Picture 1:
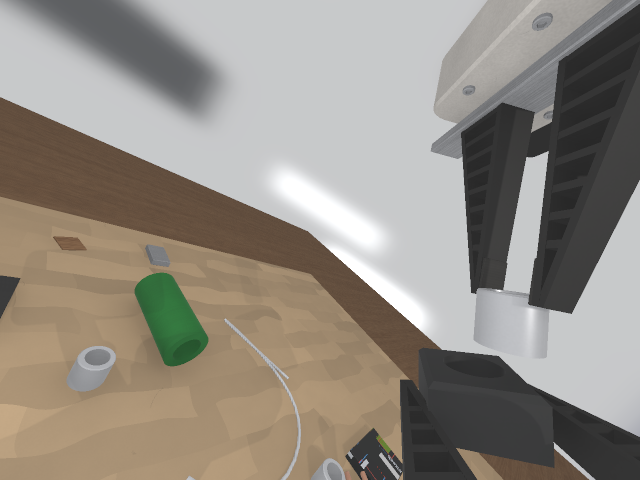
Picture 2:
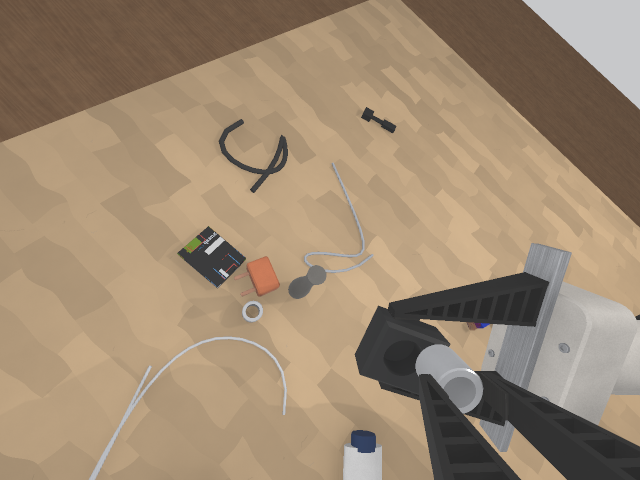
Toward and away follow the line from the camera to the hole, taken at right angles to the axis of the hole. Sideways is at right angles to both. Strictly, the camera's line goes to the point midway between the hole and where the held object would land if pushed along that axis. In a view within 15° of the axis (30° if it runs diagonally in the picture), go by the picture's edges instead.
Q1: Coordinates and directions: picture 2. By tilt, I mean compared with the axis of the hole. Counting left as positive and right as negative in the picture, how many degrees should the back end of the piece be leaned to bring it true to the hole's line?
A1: 3°

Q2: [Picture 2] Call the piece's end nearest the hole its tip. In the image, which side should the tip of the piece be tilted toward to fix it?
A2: Right

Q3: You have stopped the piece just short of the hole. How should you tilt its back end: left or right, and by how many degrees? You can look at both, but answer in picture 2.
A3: Left, 3°

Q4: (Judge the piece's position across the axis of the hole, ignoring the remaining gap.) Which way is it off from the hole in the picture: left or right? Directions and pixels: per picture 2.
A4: Right

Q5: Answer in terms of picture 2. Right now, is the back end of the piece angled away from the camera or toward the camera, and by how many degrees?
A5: Toward the camera, 4 degrees
